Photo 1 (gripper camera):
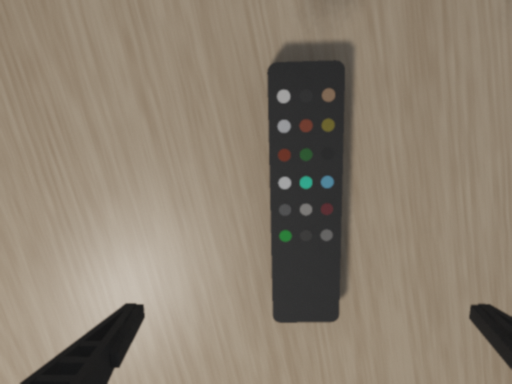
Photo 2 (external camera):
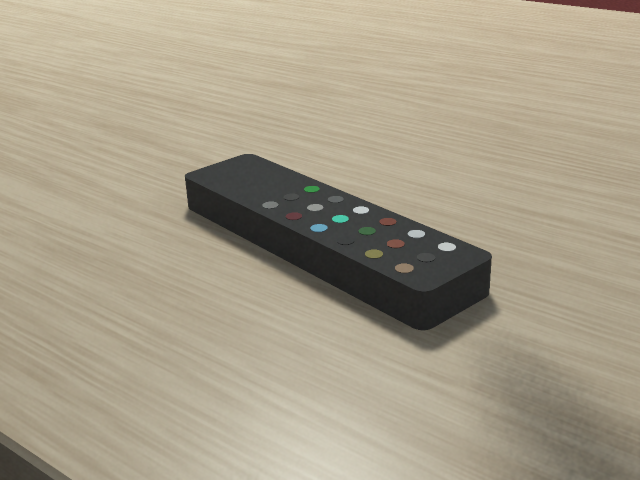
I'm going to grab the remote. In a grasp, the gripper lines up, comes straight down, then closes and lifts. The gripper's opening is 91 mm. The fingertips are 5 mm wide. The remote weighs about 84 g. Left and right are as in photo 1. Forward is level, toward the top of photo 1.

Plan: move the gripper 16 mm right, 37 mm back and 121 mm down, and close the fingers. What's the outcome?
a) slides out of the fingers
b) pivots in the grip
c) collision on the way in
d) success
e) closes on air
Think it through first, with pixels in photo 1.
Open fingertips: [234, 257] and [392, 257]
Their height above the table: 24 mm
Way in: clear.
Between the pads: nothing. They close 8 mm short of it.
Answer: e
